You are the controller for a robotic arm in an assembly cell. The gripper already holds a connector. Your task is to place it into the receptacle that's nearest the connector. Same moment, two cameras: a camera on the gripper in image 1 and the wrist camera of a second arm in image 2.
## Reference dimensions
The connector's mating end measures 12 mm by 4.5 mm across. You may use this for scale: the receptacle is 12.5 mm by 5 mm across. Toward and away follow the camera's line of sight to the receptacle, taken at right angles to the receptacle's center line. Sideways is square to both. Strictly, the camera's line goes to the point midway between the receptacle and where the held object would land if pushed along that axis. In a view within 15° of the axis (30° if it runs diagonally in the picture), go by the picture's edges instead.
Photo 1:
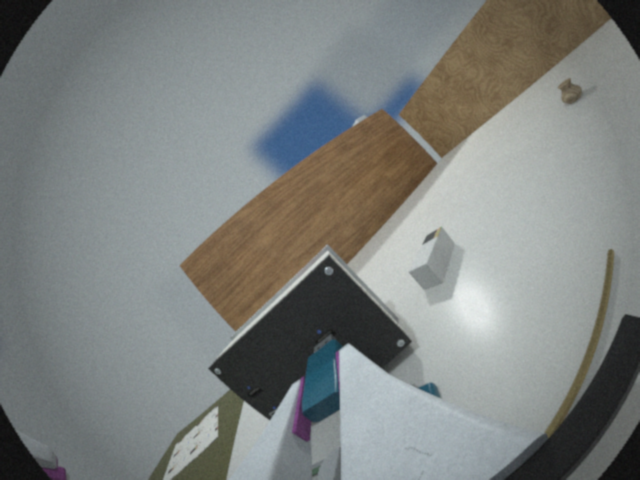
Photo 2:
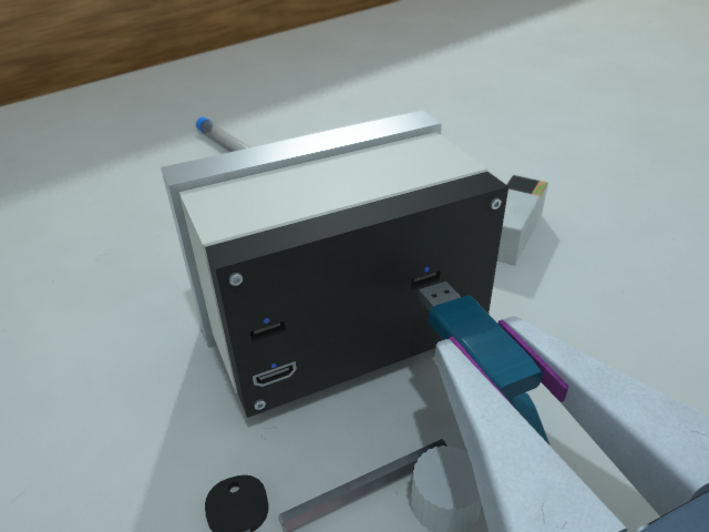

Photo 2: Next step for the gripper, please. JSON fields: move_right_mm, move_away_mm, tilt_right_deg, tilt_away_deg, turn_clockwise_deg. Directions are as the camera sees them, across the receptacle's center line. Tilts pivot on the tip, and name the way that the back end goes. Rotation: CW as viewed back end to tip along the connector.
{"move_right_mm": 0.7, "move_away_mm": 0.1, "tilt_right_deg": 0, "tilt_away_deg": 0, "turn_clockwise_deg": -2}
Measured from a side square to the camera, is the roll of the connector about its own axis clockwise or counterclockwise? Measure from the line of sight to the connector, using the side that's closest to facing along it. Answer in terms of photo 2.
Clockwise
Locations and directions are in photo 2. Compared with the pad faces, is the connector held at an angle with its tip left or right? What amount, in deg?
0.0 deg
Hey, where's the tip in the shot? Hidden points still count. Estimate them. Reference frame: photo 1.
(325, 343)
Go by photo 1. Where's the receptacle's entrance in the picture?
(325, 337)
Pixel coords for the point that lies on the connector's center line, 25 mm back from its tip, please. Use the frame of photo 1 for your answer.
(325, 367)
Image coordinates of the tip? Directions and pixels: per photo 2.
(432, 289)
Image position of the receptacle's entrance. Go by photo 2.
(425, 280)
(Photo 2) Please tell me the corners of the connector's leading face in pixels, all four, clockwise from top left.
(418, 289), (446, 280), (445, 289), (417, 298)
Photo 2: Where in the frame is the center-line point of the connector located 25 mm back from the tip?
(469, 331)
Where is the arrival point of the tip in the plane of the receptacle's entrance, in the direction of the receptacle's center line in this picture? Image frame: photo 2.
(424, 281)
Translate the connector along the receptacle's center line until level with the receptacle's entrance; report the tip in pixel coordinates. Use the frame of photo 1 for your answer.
(325, 338)
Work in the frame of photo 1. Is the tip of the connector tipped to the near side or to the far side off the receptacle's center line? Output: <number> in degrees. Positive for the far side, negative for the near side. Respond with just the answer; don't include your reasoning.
0.0
